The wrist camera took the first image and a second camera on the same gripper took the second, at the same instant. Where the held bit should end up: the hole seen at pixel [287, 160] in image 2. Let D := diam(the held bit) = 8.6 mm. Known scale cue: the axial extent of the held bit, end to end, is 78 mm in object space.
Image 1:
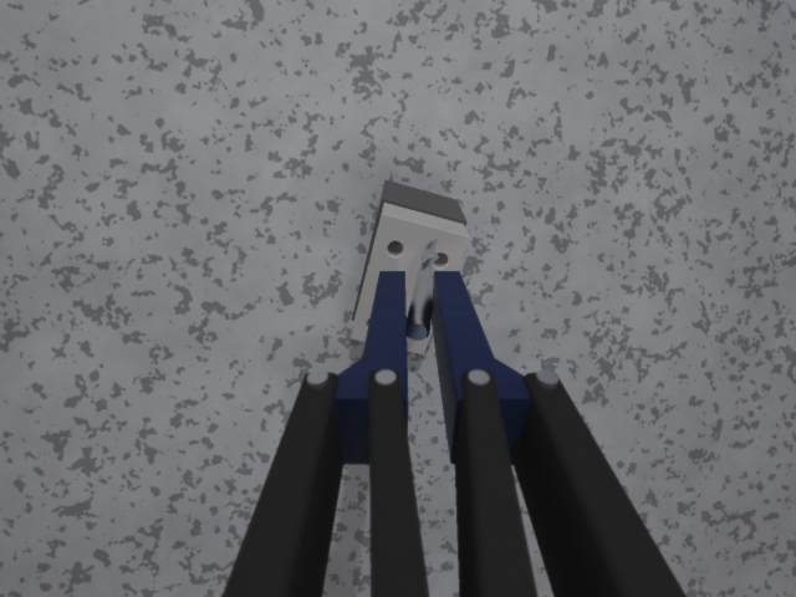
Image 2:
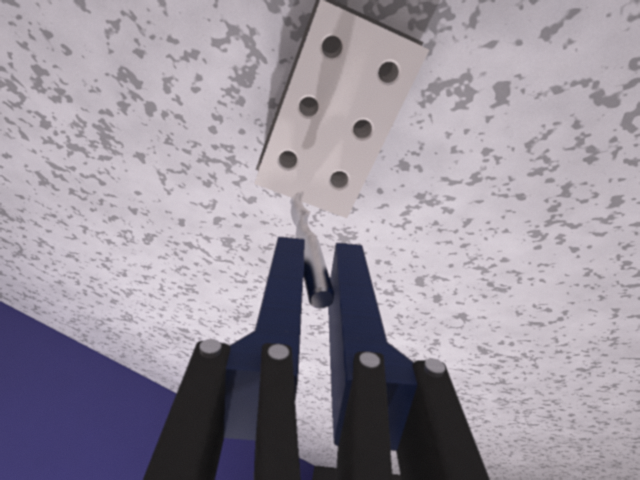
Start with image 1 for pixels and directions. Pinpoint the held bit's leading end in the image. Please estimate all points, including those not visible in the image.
(432, 244)
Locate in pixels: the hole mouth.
(440, 260)
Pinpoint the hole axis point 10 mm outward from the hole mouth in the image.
(442, 268)
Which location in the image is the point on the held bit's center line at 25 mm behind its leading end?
(428, 265)
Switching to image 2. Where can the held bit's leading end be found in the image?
(296, 197)
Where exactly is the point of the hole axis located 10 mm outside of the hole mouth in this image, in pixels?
(286, 167)
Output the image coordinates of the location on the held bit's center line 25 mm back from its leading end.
(302, 222)
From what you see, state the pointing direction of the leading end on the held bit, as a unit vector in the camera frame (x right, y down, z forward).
[-0.14, -0.50, 0.86]
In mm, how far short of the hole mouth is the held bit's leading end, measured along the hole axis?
10.6 mm
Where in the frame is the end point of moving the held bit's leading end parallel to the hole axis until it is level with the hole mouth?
(297, 189)
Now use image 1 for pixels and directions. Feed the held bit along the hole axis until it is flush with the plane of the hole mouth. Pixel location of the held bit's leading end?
(430, 237)
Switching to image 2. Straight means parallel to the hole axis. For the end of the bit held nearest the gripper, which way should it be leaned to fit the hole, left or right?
left
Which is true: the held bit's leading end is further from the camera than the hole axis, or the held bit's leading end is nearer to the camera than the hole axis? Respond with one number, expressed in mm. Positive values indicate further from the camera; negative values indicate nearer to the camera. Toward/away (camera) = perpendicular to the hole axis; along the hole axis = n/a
13.8
